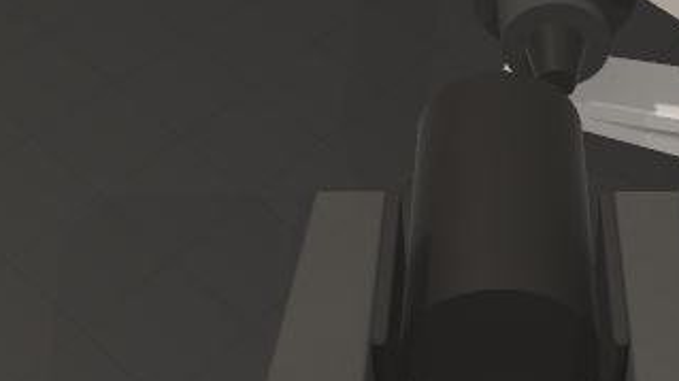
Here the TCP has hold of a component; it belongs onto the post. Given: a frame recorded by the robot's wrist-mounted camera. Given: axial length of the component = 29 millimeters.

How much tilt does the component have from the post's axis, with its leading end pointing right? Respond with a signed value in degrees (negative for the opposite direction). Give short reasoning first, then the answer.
Leading end at (500, 131)
20 mm back along its center line: (500, 274)
If it were straight, that would be at (497, 274)
The difference has a component of 3.2 px right
At about 10.28 px/mm, that's 3.2 / 10.28 = 0.3 mm
Its tail end leans asin(0.3 / 20) = 1° that way, so its leading end points left
Answer: -1

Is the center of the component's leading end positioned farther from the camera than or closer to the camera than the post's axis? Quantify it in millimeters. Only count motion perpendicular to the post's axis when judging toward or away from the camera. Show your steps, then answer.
Leading end at (500, 131), post at (557, 84)
Gap along the axis ≈ 11.4 mm
Pushed straight on, it lands at (501, 65)
Its miss has a component of 19.4 px closer to the camera
Scale that way ≈ 6.34 px/mm
Offset = 19.4 / 6.34 = 3.1 mm
Answer: closer, 3.1 mm

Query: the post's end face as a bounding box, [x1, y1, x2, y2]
[538, 69, 576, 98]

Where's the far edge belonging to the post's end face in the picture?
(557, 98)

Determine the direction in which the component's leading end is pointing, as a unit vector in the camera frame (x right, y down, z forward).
[0.00, -0.55, 0.83]

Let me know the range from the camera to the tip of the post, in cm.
14.0 cm

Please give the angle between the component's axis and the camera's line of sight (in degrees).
43°
